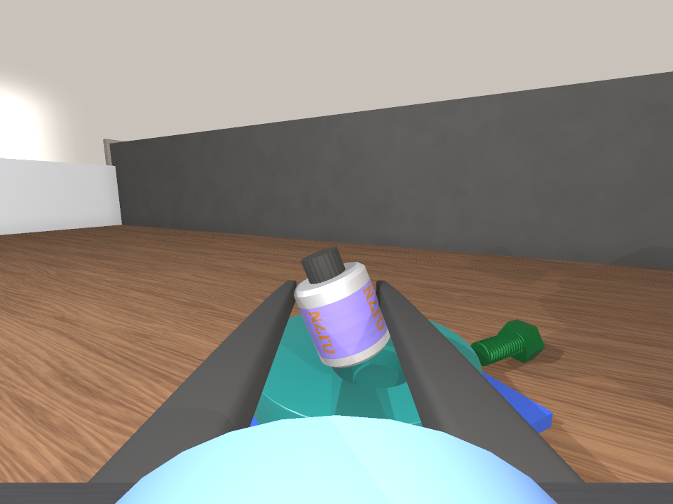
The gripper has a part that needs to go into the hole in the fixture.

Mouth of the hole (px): x=373, y=362
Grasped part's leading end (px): x=356, y=347
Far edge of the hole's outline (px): x=372, y=344
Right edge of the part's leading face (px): x=387, y=337
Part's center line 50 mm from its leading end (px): x=320, y=257
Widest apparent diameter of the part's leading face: 67 px
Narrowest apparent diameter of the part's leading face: 30 px
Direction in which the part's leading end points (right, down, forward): [0.36, 0.92, 0.13]
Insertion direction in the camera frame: [0.00, 0.99, 0.17]
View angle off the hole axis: 60°
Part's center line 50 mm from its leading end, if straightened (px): x=357, y=251
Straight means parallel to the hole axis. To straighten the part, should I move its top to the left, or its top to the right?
Top to the right
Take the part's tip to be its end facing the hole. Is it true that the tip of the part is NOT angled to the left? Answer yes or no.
yes
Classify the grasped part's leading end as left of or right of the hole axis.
Left
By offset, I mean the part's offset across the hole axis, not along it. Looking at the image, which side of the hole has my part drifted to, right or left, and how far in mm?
Left, 8.9 mm
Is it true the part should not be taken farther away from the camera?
No
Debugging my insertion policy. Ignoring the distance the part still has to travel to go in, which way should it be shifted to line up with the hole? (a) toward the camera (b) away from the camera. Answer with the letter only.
b
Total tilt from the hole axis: 21°
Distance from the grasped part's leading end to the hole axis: 10.5 mm
